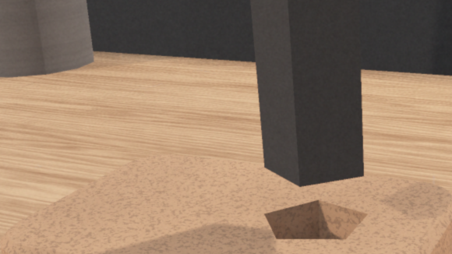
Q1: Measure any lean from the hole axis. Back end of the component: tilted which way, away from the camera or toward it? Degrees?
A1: Toward the camera, 3°

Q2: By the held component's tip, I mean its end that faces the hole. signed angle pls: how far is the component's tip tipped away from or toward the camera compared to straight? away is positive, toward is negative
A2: +3°

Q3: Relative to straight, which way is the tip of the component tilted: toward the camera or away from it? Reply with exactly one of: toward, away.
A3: away

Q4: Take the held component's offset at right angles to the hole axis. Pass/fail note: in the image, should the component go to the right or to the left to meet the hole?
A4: To the left

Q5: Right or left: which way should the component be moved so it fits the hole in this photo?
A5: left

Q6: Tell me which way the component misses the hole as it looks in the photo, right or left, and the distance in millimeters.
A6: Right, 1.1 millimeters

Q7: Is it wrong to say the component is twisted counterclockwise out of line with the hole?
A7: No
